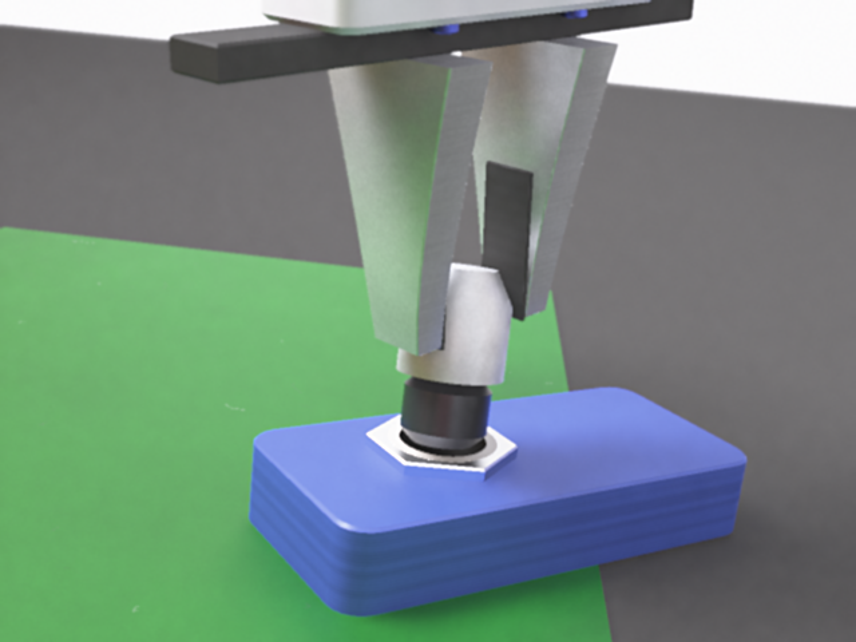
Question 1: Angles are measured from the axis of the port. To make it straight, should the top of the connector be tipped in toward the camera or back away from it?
It should be tipped 11 degrees in toward the camera.

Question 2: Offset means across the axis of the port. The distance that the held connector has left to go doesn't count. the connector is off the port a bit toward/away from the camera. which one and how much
toward, 4.7 mm

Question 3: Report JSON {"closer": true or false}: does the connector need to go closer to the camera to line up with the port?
{"closer": false}

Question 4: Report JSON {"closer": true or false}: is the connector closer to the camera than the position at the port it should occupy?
{"closer": true}
